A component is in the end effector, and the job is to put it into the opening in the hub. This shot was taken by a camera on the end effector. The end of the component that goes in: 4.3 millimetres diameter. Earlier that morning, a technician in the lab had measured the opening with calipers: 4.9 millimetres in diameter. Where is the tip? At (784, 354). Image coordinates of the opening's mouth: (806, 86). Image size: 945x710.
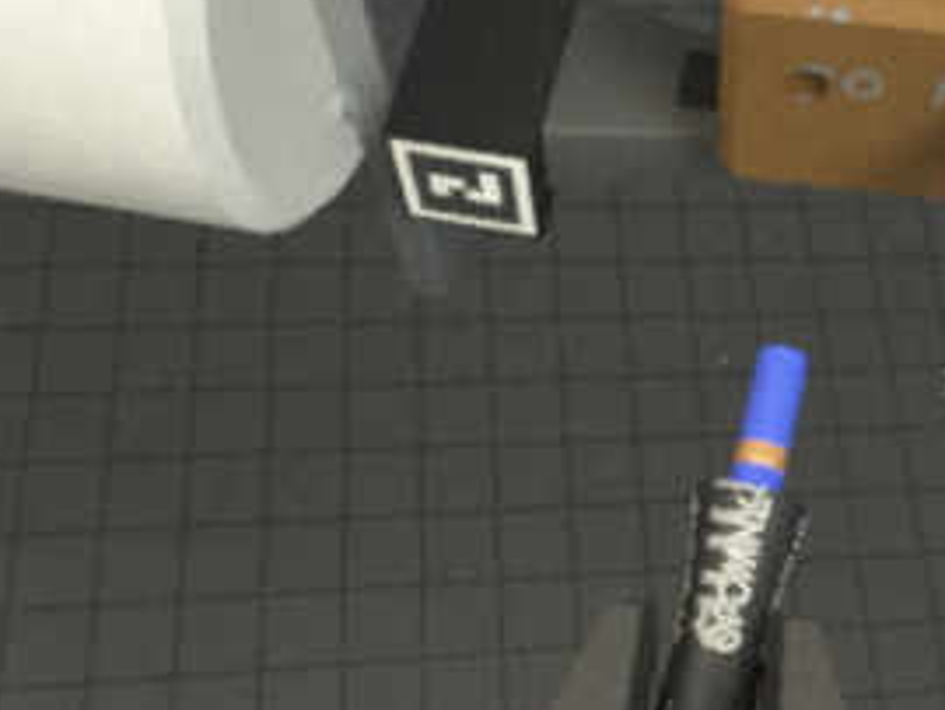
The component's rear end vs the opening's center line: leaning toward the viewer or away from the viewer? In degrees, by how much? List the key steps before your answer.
If it were straight, the component would be seen about 62° from end-on
It's seen about 70° from end-on
Its rear end leans 70 - 62 = 8° away from the viewer, so its tip points toward the viewer
Answer: 8 deg away

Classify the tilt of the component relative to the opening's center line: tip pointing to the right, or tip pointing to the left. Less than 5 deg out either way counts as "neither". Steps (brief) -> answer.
Tip at (784, 354)
30 mm back along its center line: (709, 692)
If it were straight, that would be at (757, 689)
The difference has a component of 47.8 px to the left
At about 12.44 px/mm, that's 47.8 / 12.44 = 3.8 mm
Its rear end leans asin(3.8 / 30) = 7° that way, so its tip points to the right
Answer: right
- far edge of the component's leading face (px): (783, 363)
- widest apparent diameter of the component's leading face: 48 px
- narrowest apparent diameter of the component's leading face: 16 px
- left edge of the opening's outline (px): (781, 84)
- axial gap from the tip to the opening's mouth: 29.8 mm
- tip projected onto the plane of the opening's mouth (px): (805, 87)
